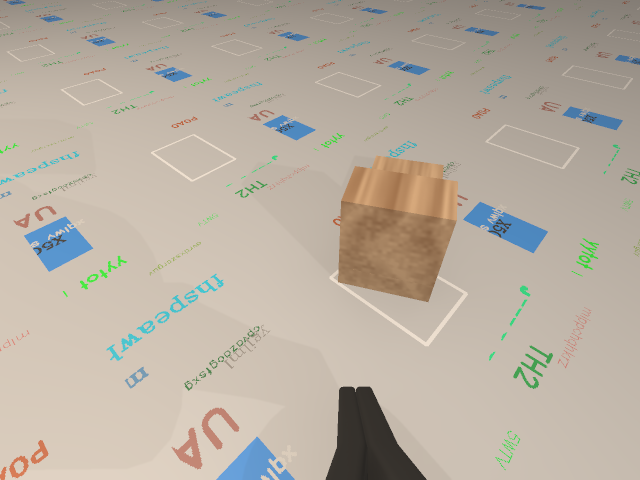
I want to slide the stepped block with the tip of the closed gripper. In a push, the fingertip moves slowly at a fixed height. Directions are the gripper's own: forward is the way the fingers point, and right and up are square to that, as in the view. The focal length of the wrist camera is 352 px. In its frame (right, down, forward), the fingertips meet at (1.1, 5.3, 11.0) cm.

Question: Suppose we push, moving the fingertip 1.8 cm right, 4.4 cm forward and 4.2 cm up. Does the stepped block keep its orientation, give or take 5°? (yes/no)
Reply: yes

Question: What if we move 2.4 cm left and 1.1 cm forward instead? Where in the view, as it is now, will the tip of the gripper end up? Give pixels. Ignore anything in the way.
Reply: (284, 393)
